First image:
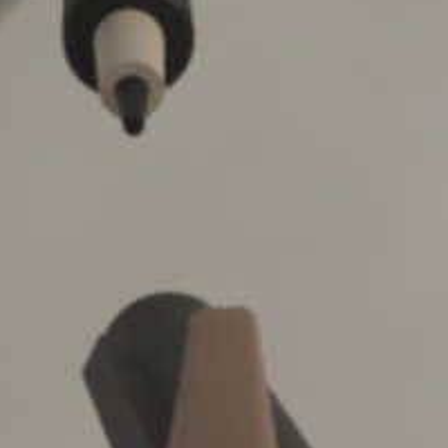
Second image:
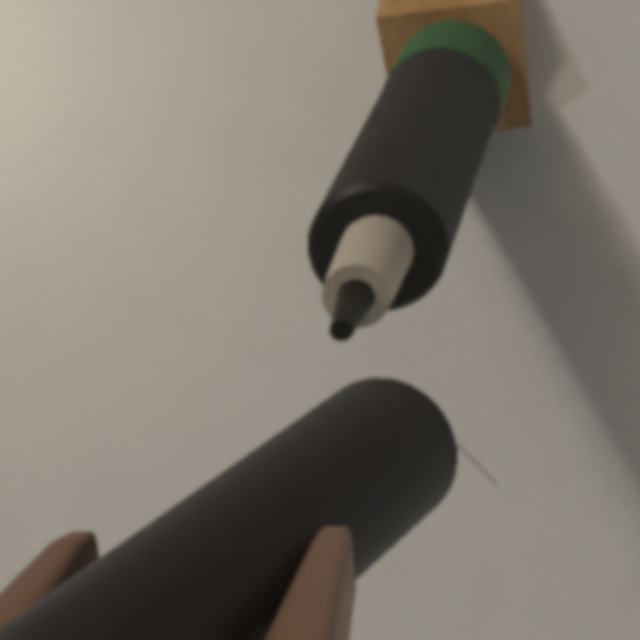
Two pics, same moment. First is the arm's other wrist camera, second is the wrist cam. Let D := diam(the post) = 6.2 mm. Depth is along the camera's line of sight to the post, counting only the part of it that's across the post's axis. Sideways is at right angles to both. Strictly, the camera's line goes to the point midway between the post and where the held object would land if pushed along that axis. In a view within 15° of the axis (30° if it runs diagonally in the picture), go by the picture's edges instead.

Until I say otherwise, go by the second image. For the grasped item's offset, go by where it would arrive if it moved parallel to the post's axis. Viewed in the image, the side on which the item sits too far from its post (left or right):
Right
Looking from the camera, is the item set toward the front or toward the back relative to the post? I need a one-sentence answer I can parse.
It is set toward the front.
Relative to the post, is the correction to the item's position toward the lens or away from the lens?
Away from the lens
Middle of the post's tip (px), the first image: [133, 126]
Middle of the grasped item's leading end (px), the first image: [166, 358]
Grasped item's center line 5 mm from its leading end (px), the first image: [176, 376]
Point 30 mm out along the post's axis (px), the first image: [144, 301]
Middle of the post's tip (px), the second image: [341, 330]
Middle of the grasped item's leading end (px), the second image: [386, 449]
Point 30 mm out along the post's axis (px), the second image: [264, 506]
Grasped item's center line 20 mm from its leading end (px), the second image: [249, 559]
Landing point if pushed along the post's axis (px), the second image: [435, 308]
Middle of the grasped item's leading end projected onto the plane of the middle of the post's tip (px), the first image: [155, 205]
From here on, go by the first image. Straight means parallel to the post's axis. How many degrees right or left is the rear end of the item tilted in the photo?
7° right.
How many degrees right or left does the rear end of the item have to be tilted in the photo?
7° left.
